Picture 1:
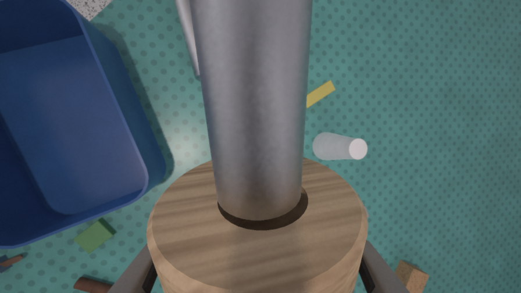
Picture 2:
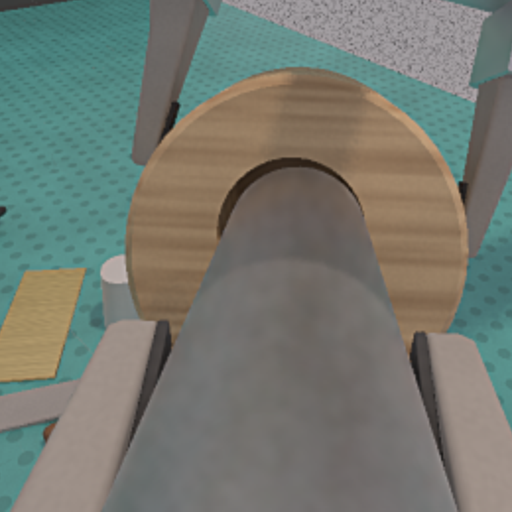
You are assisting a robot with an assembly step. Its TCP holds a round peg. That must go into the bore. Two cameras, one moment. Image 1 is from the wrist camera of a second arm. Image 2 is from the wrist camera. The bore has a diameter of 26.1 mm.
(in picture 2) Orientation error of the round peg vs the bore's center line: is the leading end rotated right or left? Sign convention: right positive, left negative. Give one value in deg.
0
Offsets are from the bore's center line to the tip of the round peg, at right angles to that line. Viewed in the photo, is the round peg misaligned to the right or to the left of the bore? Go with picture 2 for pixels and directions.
Right
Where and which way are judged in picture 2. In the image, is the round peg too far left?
No
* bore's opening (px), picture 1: (262, 195)
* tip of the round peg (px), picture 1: (259, 195)
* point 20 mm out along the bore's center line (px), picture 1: (260, 130)
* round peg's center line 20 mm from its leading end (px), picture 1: (256, 130)
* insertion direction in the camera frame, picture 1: [0.03, 0.92, 0.39]
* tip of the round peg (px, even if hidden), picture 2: (297, 233)
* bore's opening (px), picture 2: (291, 232)
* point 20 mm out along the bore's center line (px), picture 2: (288, 272)
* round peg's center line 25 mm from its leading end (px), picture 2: (294, 286)
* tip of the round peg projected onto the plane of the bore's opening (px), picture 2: (297, 233)
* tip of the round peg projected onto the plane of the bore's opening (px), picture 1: (259, 196)
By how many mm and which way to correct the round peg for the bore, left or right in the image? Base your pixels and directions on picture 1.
1.0 mm right
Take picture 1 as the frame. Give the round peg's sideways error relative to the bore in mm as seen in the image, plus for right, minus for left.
-1.0 mm
